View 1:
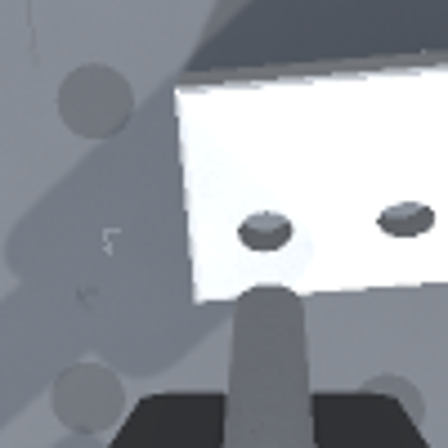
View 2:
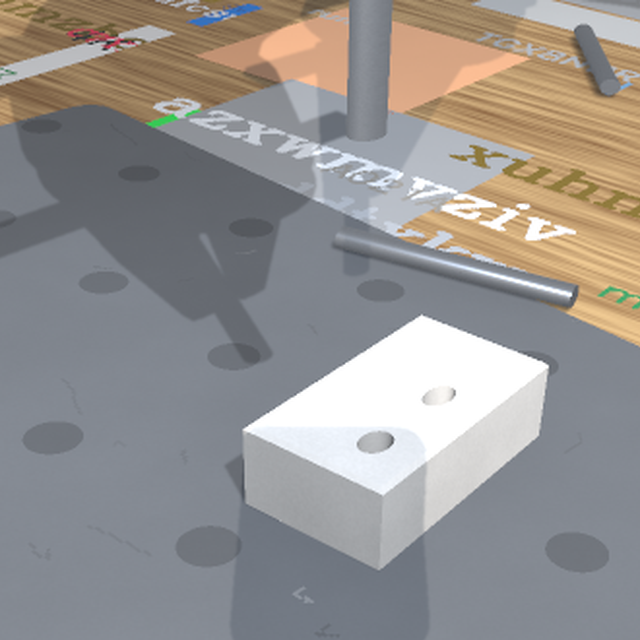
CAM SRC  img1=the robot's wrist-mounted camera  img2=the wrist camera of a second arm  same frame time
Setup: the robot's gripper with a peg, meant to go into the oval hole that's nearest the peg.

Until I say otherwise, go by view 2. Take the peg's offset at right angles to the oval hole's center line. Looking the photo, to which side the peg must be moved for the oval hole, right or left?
Right
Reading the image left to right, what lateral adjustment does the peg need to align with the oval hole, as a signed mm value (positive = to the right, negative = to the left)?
+3.8 mm
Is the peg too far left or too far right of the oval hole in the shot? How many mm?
Left, 3.8 mm
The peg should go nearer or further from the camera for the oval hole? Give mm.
Nearer, 3.9 mm.
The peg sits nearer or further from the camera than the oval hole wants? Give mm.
Further, 3.9 mm.
